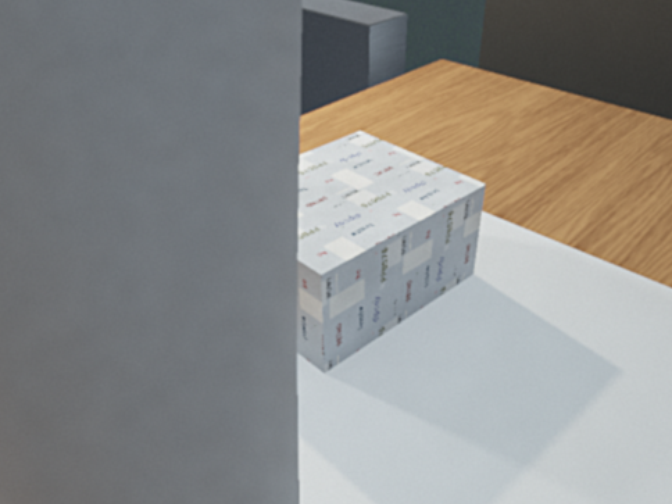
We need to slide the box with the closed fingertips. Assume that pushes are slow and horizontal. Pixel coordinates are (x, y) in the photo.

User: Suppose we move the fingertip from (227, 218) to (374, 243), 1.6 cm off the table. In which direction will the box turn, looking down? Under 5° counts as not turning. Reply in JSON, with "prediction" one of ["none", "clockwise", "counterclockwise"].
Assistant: {"prediction": "clockwise"}
